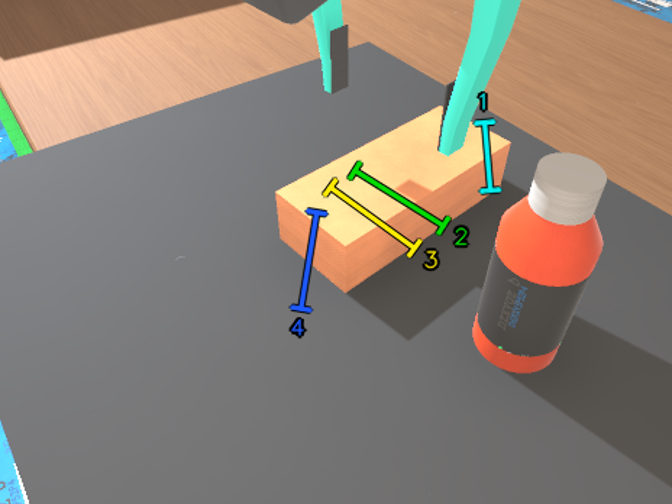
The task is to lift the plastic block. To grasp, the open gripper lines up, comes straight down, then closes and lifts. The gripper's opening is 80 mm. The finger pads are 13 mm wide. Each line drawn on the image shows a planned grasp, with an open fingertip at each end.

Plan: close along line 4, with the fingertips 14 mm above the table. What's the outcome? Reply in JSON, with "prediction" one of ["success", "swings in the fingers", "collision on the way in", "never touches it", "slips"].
{"prediction": "collision on the way in"}
